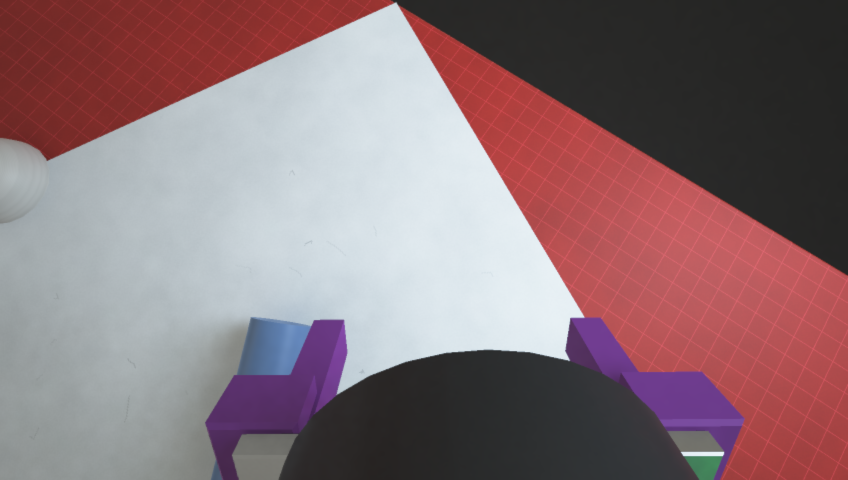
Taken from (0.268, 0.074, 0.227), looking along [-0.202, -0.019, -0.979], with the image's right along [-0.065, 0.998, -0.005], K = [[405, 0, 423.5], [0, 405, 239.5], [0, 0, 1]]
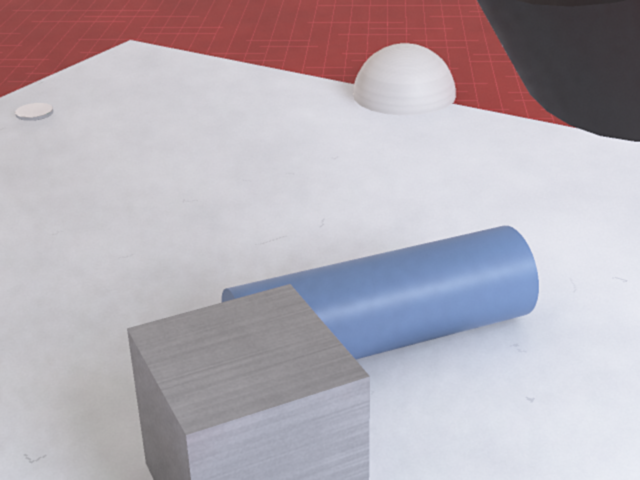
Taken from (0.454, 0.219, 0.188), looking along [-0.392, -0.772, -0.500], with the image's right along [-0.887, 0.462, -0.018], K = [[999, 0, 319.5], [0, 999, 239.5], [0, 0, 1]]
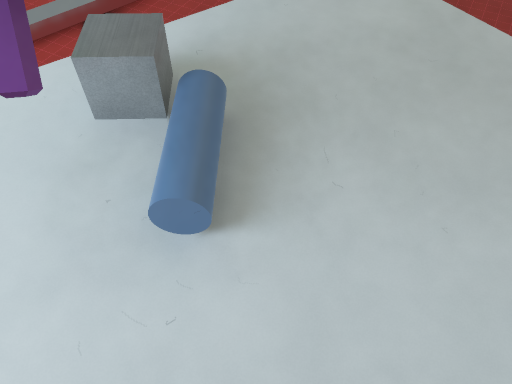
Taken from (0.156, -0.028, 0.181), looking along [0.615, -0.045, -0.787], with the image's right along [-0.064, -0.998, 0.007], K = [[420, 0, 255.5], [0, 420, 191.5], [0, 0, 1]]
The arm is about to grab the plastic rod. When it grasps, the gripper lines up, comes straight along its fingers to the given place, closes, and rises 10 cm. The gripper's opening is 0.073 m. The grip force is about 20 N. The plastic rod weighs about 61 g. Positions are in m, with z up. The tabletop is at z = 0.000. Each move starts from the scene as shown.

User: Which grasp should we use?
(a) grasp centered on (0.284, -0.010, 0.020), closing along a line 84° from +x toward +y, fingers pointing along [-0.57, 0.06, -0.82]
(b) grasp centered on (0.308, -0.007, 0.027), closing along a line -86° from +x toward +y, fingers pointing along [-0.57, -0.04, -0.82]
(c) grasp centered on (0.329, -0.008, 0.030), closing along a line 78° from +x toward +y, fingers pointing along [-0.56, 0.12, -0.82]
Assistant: (a)

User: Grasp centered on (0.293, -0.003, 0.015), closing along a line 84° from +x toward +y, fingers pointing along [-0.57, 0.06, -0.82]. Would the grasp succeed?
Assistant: Yes

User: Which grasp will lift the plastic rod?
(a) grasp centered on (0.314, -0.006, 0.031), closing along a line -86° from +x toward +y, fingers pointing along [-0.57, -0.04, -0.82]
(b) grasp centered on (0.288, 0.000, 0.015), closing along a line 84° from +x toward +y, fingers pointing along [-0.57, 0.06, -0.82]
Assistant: (b)
